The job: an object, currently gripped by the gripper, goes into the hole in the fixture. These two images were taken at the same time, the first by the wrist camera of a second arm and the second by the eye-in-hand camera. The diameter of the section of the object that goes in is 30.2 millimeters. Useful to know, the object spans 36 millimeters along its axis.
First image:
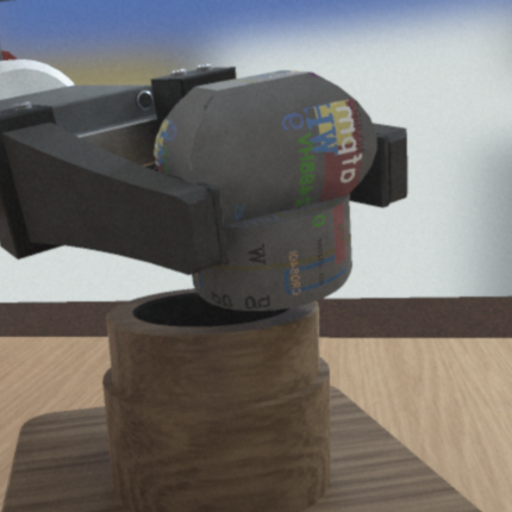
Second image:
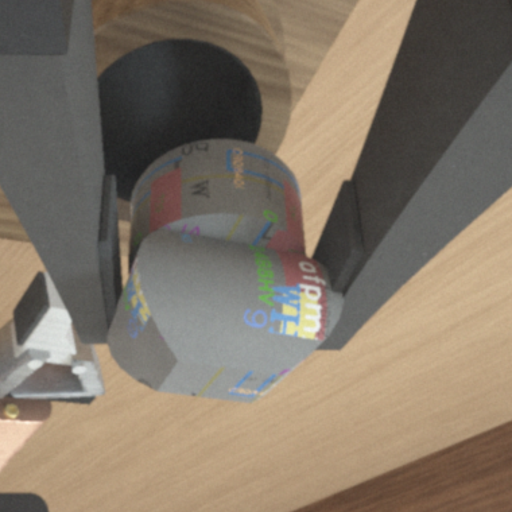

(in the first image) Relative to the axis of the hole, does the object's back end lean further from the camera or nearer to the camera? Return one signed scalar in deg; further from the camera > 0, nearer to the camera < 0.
-11

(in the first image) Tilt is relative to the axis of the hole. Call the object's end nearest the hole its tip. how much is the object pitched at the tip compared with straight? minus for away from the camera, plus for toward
-11°

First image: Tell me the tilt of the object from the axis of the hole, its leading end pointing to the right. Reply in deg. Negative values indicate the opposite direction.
4

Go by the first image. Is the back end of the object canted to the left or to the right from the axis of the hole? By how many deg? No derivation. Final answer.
4° left

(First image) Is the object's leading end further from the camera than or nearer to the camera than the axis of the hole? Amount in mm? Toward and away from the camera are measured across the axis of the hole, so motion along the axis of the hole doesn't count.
4.6 mm nearer

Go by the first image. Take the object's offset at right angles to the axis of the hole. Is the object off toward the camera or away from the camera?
toward the camera

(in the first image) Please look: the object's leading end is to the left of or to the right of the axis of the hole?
Right
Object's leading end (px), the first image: x=271, y=278
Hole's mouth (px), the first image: x=211, y=306
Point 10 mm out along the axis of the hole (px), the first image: x=208, y=257
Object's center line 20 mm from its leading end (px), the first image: x=261, y=175
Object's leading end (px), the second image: x=214, y=200
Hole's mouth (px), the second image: x=169, y=133
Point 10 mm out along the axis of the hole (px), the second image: x=179, y=172
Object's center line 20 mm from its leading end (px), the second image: x=216, y=294
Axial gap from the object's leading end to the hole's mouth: 6.0 mm
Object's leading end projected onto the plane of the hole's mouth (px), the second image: x=208, y=177
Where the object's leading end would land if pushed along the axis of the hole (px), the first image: x=272, y=309

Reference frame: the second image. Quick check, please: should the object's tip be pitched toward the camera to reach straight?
No

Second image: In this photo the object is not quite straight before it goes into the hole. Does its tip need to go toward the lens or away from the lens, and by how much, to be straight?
Away from the lens, 4°
